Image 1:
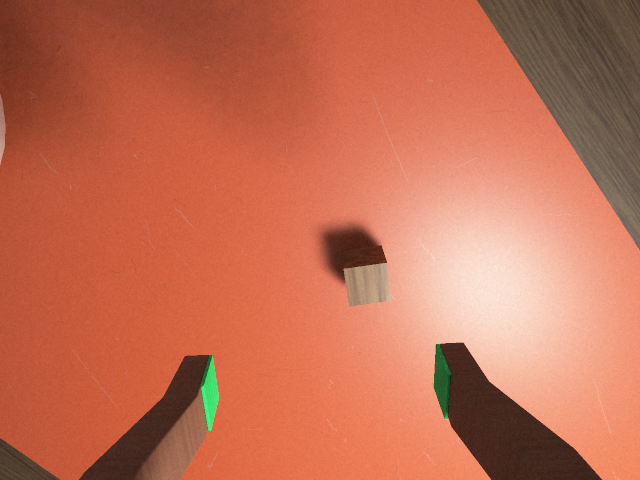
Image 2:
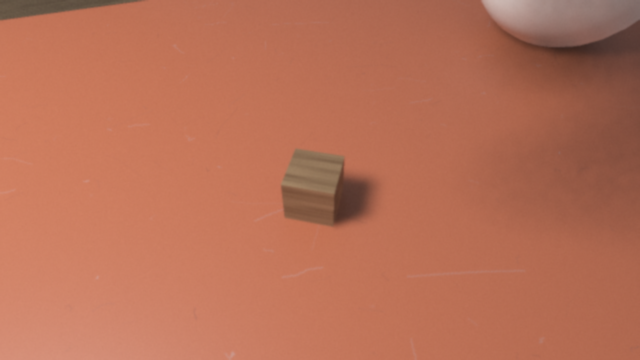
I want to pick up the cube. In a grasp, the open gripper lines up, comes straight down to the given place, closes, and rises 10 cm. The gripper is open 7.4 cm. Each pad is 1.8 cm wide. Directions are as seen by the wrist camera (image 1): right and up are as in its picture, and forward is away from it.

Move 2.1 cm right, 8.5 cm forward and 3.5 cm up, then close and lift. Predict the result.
It's held firmly, and lifts cleanly.

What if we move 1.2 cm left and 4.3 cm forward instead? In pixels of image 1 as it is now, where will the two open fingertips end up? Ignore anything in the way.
[207, 349] and [382, 341]

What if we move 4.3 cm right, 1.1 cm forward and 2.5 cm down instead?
[342, 439] and [547, 429]

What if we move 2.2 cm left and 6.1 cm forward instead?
[194, 340] and [355, 333]

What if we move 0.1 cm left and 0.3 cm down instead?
[214, 385] and [432, 374]

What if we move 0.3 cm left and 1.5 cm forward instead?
[215, 365] and [416, 355]

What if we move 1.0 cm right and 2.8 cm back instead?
[231, 402] and [490, 389]

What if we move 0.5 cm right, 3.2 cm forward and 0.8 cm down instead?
[244, 374] and [429, 365]

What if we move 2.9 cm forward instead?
[231, 356] and [417, 347]
